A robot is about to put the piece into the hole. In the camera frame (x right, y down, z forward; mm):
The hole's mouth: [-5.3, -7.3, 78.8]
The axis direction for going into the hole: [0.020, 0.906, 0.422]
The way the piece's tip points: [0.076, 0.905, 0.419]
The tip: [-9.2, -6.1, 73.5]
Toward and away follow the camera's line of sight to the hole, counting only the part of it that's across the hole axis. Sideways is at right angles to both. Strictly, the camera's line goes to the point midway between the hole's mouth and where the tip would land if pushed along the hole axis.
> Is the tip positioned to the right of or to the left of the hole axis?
Left
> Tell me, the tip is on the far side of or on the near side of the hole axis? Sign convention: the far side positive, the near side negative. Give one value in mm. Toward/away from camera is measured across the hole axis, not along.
-5
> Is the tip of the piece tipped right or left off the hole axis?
Right
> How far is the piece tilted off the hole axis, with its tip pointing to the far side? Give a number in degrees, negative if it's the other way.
-0.5
